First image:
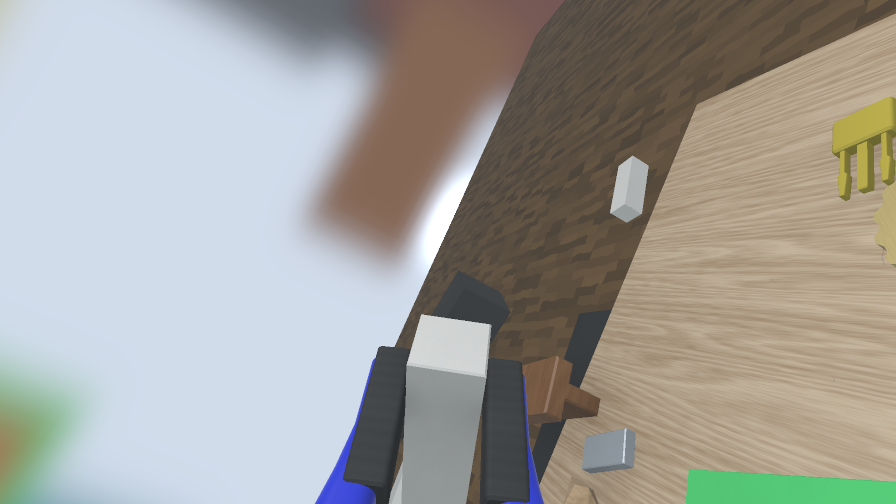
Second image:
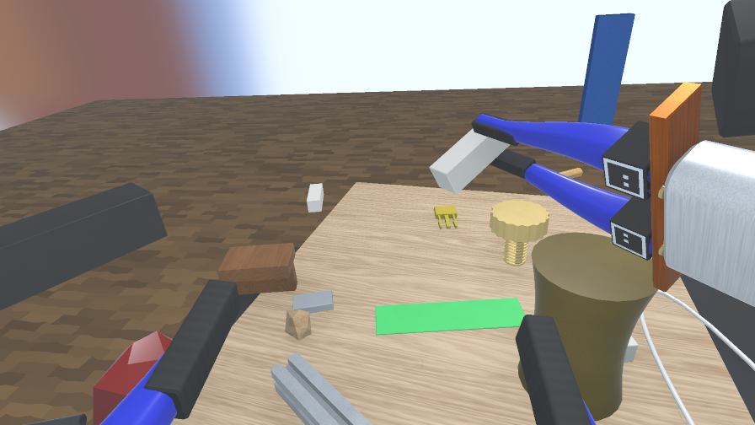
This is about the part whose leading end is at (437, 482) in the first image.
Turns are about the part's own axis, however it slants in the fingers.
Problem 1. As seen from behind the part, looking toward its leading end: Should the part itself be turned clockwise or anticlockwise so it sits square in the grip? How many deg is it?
anticlockwise, 3.4°

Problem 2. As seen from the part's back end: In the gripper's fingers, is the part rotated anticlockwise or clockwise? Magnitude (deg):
clockwise, 3.4°

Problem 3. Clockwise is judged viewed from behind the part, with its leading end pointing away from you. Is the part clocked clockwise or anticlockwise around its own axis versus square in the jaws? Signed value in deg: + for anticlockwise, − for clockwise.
-3.4
